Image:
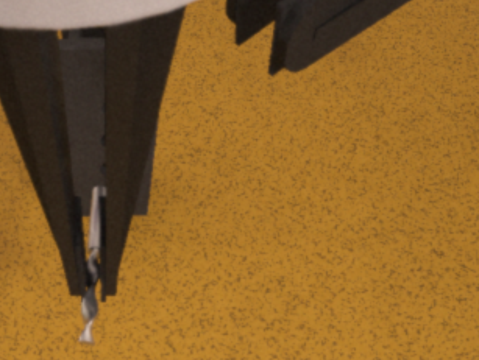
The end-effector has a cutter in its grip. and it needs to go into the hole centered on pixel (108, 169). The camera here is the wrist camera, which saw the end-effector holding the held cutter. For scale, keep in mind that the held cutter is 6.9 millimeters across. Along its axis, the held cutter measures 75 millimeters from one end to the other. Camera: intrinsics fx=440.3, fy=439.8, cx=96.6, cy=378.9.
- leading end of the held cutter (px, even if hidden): (100, 190)
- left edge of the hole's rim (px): (100, 169)
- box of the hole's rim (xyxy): [100, 162, 116, 176]
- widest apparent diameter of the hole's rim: 17 px
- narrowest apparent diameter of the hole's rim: 14 px
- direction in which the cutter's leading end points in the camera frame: [0.07, -0.93, 0.37]
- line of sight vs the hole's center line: 42°
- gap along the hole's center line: 19.4 mm
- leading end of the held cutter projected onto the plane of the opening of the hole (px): (100, 158)

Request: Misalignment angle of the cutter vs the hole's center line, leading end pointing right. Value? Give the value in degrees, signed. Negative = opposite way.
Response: 4

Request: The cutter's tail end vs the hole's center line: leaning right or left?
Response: left

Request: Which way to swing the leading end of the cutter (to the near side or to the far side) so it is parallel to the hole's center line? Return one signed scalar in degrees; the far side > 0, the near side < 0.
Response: 1

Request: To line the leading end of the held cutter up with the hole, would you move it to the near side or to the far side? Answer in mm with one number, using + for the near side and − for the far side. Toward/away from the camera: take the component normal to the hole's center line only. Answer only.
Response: -5.9

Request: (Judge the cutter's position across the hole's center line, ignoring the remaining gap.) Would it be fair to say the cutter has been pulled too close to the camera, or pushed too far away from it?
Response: pulled
